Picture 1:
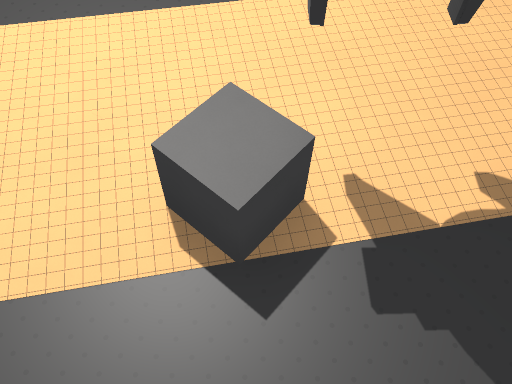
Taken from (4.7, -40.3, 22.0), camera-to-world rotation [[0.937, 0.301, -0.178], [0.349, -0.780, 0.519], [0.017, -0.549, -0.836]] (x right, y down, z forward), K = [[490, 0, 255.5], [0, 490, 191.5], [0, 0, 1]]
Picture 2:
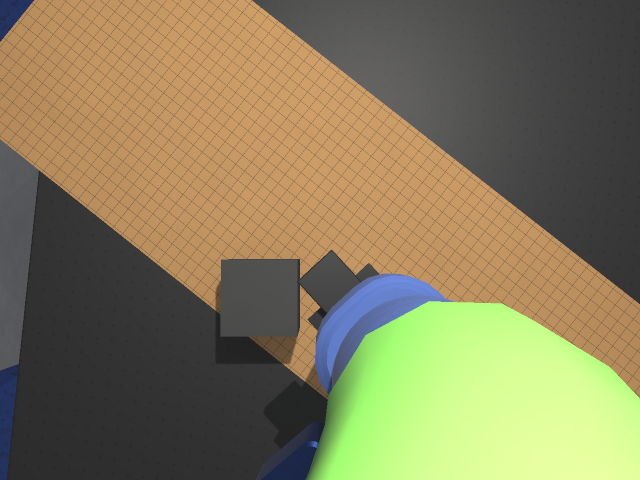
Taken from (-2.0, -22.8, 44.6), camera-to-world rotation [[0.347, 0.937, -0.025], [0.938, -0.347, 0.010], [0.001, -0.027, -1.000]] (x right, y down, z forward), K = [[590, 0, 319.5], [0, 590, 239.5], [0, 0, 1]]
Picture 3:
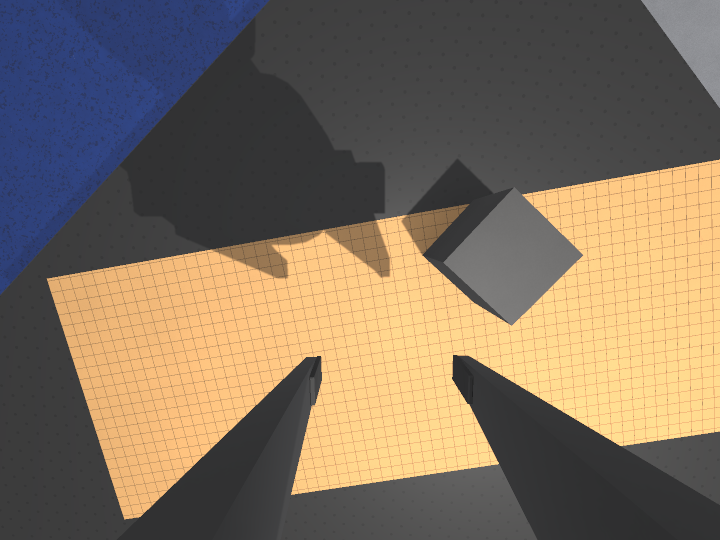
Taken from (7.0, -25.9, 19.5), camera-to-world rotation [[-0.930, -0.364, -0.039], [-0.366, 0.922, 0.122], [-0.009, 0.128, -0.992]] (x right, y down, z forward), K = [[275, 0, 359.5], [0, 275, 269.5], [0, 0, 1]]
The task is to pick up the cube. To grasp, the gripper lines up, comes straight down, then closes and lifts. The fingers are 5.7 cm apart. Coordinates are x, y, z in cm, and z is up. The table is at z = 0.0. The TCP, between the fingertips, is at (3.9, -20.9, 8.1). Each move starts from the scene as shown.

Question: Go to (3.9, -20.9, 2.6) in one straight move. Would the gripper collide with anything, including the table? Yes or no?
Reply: No

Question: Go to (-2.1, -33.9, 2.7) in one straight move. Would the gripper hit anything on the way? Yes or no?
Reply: Yes

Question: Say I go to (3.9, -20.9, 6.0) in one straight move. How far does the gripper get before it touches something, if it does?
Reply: All the way

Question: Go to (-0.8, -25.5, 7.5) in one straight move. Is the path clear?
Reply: Yes.
